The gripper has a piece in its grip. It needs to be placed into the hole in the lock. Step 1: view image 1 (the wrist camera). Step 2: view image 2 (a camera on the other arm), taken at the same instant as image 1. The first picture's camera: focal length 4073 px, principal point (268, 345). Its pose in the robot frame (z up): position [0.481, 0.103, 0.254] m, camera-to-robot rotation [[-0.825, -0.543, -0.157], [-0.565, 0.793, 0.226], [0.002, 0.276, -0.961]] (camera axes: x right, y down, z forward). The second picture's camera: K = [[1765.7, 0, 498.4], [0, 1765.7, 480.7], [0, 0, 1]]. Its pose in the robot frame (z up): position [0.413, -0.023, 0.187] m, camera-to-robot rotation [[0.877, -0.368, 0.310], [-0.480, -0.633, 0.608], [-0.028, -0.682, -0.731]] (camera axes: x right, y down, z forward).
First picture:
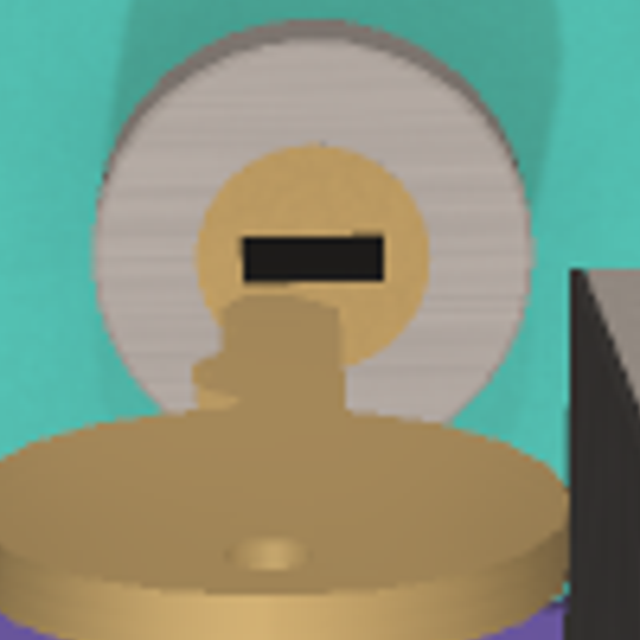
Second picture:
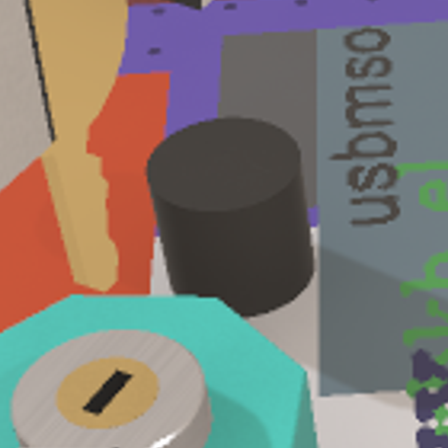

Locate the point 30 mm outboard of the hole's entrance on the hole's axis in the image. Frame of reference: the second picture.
(60, 213)
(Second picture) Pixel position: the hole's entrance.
(107, 392)
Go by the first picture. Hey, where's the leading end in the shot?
(267, 312)
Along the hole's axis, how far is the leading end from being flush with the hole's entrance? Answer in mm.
17.3 mm
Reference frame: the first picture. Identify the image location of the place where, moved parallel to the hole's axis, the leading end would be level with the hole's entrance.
(267, 232)
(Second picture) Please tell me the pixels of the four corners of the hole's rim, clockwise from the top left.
(116, 369), (133, 375), (98, 415), (80, 409)
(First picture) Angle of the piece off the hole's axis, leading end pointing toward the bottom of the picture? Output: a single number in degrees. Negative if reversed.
0
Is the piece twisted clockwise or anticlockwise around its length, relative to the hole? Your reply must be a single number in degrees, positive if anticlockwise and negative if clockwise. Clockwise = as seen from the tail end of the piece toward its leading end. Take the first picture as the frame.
-1
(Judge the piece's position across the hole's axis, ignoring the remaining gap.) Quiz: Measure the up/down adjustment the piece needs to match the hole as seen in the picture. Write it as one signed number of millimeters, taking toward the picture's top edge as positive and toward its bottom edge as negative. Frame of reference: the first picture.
-1.6 mm
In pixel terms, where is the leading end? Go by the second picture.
(104, 284)
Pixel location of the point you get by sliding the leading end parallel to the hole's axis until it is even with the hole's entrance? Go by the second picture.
(129, 383)
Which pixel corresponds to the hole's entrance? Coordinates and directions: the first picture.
(313, 259)
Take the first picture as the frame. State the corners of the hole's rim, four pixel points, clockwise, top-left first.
(241, 237), (384, 234), (384, 280), (242, 284)
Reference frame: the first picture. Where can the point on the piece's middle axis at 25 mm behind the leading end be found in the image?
(268, 452)
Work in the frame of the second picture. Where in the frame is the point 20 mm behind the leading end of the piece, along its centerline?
(71, 155)
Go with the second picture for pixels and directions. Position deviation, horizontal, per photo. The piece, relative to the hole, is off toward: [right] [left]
Right
